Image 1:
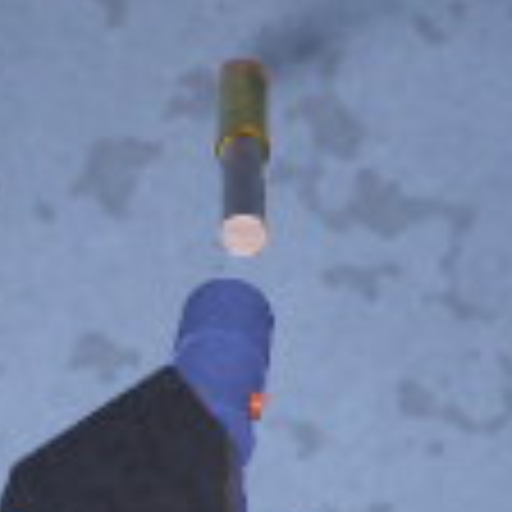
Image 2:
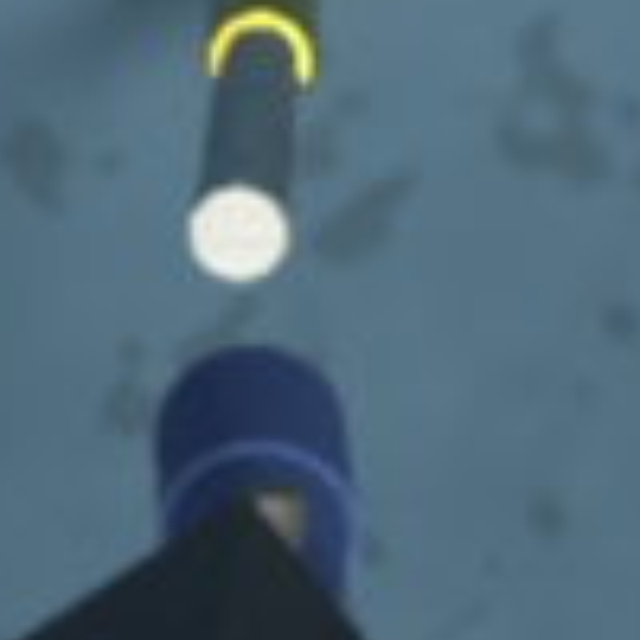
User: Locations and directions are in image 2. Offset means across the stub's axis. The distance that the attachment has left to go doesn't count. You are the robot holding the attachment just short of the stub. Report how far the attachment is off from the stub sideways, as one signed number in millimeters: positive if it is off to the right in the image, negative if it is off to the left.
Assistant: +1.8 mm
